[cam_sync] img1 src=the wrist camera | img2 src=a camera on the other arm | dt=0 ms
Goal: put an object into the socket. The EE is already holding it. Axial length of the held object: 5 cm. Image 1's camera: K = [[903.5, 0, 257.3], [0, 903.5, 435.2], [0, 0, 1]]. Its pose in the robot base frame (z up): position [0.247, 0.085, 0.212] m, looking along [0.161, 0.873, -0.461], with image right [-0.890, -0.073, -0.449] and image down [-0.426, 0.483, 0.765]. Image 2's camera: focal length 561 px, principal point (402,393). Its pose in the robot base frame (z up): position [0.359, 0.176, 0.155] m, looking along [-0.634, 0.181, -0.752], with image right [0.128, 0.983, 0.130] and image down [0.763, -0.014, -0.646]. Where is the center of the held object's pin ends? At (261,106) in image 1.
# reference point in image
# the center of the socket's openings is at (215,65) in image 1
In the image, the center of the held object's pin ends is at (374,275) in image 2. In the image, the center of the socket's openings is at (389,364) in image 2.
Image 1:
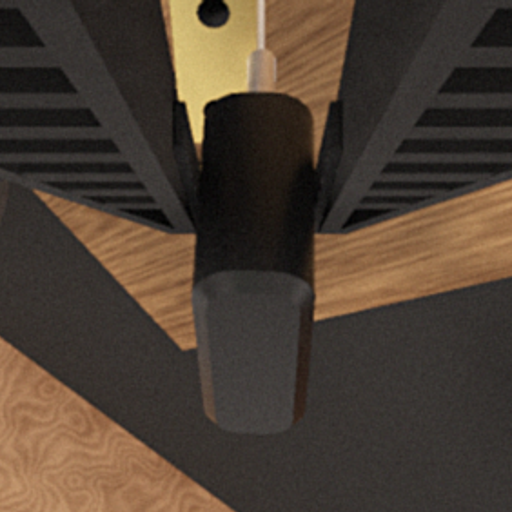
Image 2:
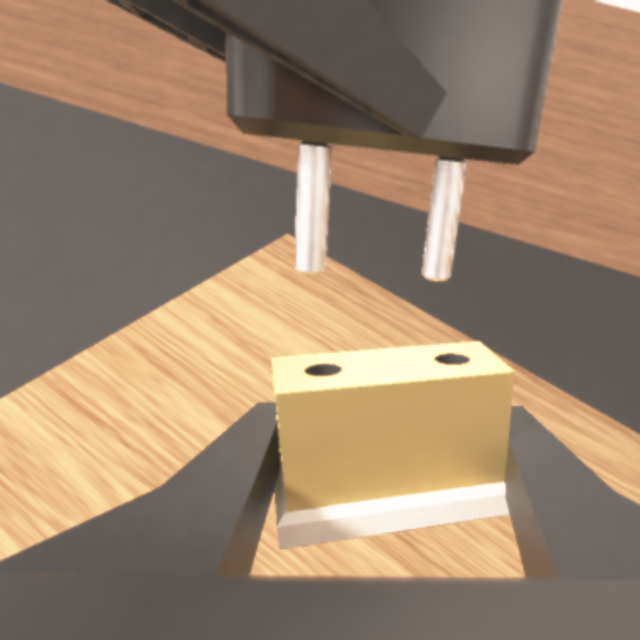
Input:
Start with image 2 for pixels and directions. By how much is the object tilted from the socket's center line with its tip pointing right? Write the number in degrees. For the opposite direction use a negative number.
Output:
-6

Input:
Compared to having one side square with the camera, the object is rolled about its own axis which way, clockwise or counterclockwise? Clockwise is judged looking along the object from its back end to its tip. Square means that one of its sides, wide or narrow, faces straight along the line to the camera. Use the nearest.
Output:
Counterclockwise

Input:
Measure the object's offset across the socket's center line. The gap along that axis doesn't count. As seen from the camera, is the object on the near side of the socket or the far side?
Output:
far
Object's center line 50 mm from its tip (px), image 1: (253,371)
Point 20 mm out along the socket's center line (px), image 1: (212,144)
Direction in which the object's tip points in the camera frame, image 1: [0.02, -0.89, 0.45]
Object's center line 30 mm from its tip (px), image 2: (395,39)
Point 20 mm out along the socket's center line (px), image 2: (388,219)
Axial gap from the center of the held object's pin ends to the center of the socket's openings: 11.3 mm
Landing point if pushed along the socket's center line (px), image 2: (376,347)
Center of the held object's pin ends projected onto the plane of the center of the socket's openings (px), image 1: (261,63)

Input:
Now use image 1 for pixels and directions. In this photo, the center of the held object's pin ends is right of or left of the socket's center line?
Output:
Right

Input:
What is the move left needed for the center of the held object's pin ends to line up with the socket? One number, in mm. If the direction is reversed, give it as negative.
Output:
+7.7
